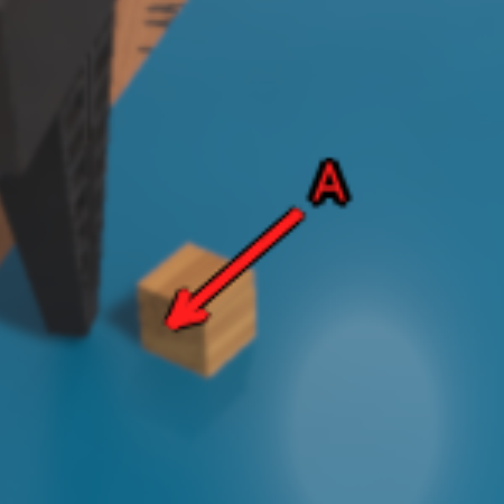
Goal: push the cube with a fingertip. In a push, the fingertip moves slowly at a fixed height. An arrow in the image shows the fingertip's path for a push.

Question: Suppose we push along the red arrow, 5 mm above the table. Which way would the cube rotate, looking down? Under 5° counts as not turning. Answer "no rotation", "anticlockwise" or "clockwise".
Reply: anticlockwise
